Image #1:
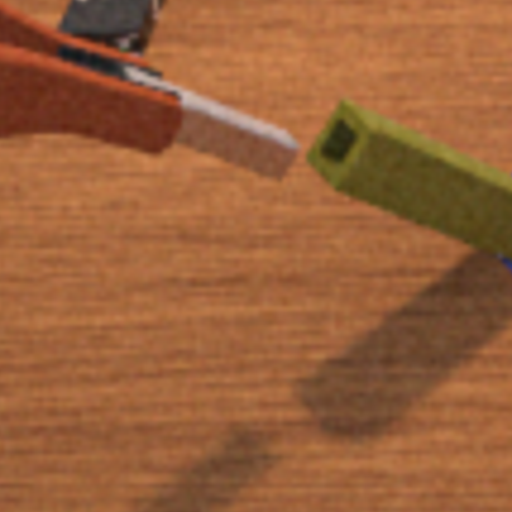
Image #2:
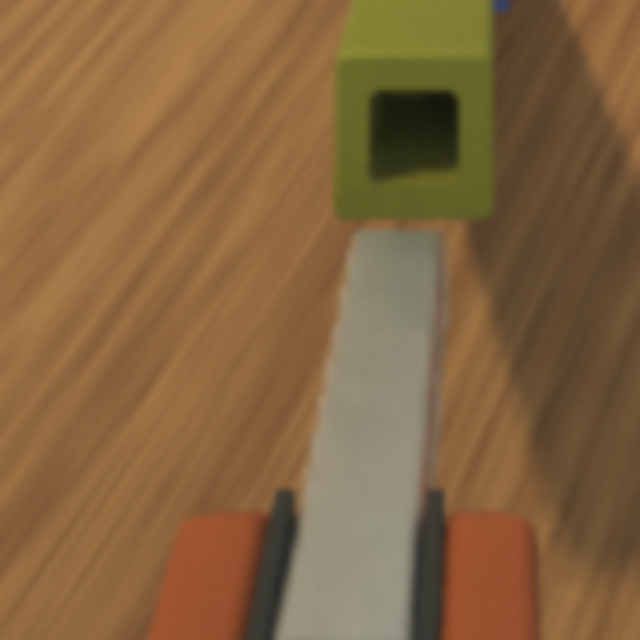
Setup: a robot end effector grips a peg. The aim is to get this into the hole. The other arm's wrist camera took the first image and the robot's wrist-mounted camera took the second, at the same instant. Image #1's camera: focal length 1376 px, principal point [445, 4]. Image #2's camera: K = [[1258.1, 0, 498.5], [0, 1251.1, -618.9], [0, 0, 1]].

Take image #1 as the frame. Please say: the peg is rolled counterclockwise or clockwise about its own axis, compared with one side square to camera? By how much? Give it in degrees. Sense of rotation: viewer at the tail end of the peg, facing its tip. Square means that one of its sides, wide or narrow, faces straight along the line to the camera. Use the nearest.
Hard to tell from this view: somewhere between 52.0° clockwise and 7.0° clockwise. I'd look again from closer, or from another side.
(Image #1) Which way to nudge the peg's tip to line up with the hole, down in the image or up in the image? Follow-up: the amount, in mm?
up, 6 mm
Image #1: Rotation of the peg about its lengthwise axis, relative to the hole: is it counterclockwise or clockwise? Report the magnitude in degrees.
0.0°
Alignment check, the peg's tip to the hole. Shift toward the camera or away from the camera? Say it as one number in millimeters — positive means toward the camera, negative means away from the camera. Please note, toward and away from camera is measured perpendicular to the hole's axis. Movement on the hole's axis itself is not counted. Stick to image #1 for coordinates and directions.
2
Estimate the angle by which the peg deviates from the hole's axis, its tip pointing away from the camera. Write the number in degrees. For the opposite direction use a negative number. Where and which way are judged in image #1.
-0.4
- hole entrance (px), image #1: [338, 143]
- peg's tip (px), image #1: [281, 156]
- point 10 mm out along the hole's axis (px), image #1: [299, 126]
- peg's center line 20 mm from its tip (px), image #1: [196, 122]
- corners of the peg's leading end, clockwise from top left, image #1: [283, 129], [301, 148], [279, 183], [262, 163]
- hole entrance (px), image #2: [413, 137]
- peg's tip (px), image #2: [398, 280]
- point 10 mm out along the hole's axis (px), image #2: [405, 196]
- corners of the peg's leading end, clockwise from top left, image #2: [350, 229], [446, 229], [446, 331], [349, 331]
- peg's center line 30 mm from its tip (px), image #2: [356, 597]
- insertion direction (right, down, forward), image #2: [0.00, 0.11, 0.99]
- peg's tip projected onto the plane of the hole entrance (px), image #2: [406, 216]
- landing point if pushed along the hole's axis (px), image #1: [318, 171]
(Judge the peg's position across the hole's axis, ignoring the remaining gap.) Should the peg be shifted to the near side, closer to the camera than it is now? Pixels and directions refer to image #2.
Yes
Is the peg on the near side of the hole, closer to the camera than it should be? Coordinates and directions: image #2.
No
